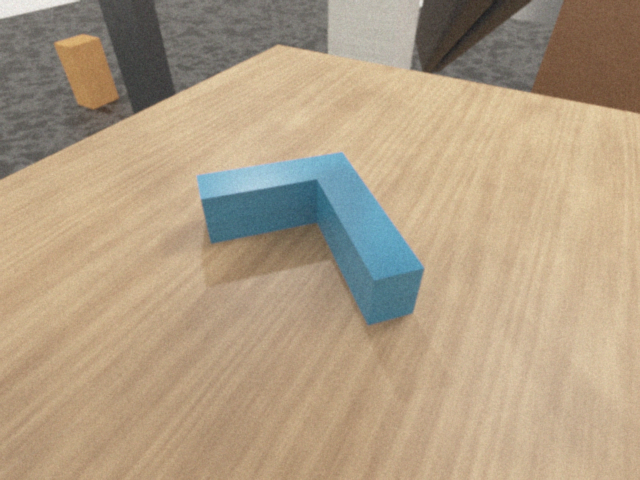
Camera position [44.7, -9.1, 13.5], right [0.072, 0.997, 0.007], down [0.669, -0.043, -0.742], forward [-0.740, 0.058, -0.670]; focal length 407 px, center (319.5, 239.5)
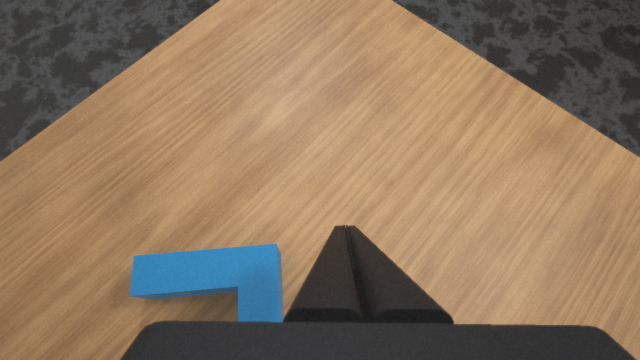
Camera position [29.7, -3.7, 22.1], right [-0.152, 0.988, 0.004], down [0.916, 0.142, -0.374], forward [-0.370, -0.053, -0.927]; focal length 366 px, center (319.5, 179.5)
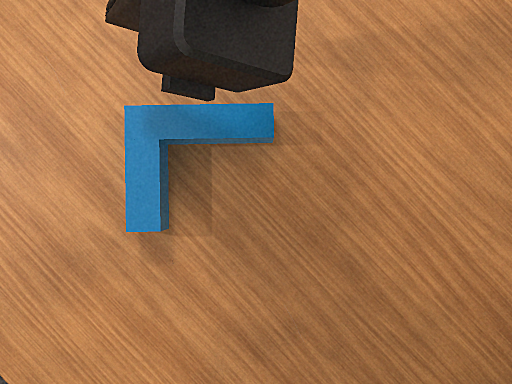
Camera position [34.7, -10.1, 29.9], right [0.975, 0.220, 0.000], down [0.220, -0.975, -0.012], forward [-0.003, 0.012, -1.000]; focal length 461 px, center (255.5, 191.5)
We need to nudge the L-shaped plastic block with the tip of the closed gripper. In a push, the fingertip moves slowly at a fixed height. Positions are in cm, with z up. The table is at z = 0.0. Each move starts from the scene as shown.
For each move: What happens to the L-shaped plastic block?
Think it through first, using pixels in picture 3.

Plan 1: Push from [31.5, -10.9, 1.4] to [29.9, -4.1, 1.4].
Center of mass: [181, 148]
Path: [202, 199] to [201, 86]
Looking along the push, its line passes 1.3 cm right of the center of mass.
Pushing on the right turns it counterclockwise.
Answer: It slides, and turns counterclockwise by about 25° (seen from above).

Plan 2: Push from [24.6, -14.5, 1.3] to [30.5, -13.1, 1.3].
Center of mass: [181, 148]
Path: [81, 230] to [179, 229]
Looking along the push, its line passes 5.0 cm right of the center of mass.
Pushing on the right turns it counterclockwise.
Answer: It slides, and turns counterclockwise by about 45° (seen from above).

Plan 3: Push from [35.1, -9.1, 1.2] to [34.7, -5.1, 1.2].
Center of mass: [181, 148]
Path: [265, 182] to [273, 119]
Looking along the push, its line passes 5.5 cm right of the center of mass.
Pushing on the right turns it counterclockwise.
Answer: It slides, and turns counterclockwise by about 15° (seen from above).
